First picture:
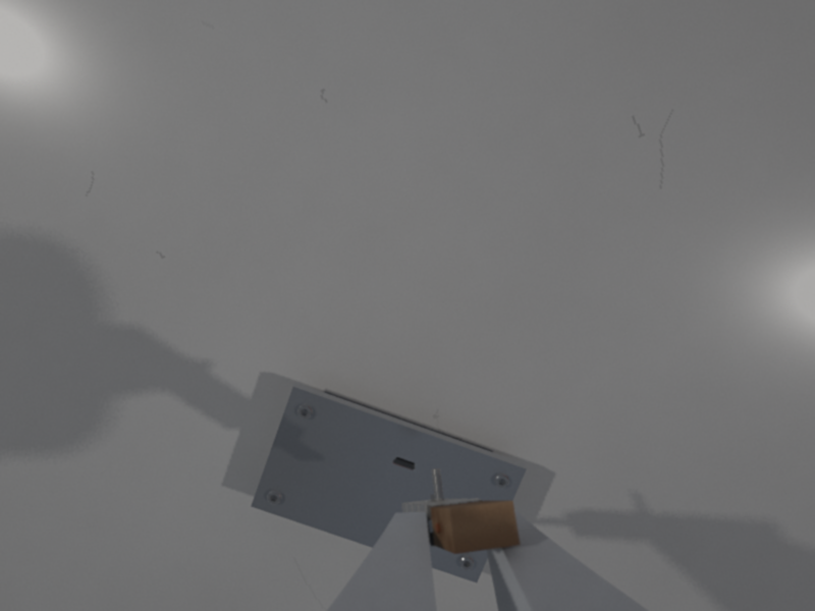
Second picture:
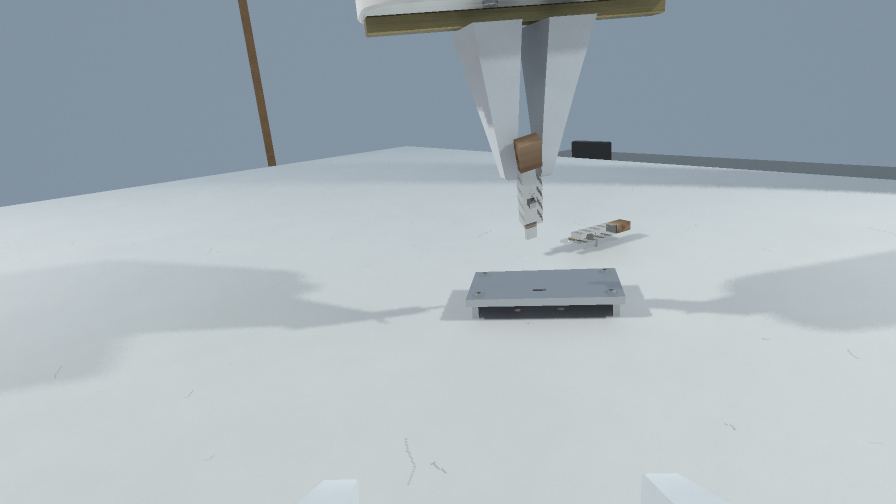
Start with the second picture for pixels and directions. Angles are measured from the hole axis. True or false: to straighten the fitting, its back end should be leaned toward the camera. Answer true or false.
false
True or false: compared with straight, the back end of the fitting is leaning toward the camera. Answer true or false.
true
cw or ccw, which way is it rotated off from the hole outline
ccw
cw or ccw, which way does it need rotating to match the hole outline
cw
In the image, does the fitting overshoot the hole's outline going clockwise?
No.
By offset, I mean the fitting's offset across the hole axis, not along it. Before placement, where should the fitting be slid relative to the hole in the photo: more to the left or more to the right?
It should be slid more to the right.
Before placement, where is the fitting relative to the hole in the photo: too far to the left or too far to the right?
It's too far to the left.
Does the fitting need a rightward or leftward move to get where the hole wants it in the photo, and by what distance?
Rightward, 2 mm
